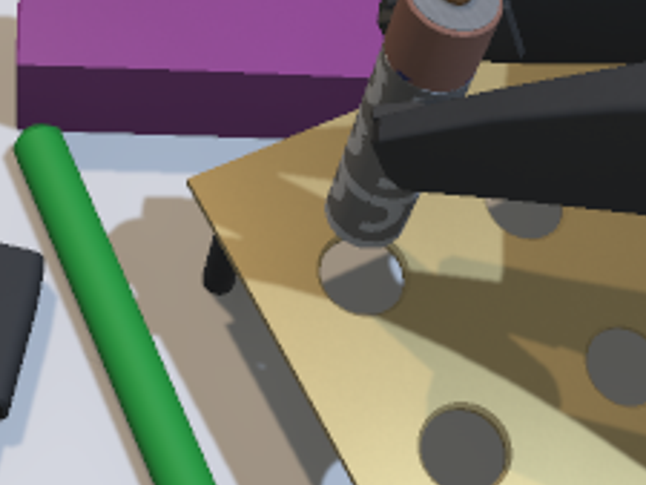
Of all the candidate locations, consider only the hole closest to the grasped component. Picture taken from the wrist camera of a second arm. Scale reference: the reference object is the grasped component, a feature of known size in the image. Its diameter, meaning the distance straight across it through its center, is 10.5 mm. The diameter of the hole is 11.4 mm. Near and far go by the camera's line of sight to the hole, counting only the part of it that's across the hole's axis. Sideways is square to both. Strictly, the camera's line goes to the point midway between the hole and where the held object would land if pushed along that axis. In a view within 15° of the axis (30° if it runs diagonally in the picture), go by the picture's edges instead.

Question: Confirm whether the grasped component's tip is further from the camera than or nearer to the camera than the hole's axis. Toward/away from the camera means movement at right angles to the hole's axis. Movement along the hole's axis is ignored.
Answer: Further
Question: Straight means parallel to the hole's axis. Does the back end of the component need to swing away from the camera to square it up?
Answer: No
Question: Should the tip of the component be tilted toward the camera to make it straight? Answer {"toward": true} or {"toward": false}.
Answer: {"toward": false}
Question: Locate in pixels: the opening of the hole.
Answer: (363, 272)
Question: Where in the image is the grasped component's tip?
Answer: (364, 214)
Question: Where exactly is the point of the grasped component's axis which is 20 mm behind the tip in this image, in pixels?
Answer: (401, 125)
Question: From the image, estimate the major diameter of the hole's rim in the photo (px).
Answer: 87
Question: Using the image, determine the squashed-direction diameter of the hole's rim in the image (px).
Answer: 76
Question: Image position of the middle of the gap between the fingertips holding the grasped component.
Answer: (384, 87)
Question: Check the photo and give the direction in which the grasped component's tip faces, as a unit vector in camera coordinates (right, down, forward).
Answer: [-0.03, 0.48, 0.87]
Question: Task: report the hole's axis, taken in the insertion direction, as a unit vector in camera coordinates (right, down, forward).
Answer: [-0.02, 0.43, 0.90]
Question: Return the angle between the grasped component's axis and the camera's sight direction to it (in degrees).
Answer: 33
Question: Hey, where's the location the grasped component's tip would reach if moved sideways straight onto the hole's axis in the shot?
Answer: (379, 241)
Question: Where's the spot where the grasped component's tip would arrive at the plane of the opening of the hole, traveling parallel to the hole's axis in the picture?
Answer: (349, 246)
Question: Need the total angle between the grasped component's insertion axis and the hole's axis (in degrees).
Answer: 4
